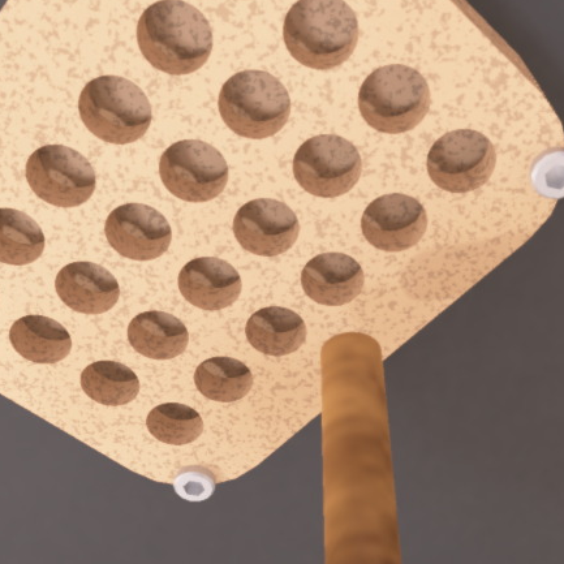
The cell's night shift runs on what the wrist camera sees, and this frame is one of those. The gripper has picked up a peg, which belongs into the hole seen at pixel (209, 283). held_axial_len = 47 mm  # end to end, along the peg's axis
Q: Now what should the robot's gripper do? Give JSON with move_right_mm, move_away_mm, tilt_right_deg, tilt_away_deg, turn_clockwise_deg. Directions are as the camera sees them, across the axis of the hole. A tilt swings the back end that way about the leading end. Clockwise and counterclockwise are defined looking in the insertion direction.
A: {"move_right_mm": -20.1, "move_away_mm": -1.0, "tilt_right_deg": -2, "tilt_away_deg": -10, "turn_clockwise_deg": 0}
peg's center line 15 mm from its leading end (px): [356, 441]
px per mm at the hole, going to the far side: 5.9
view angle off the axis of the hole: 34 degrees
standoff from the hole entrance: 12 mm
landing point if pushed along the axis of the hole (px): [349, 302]
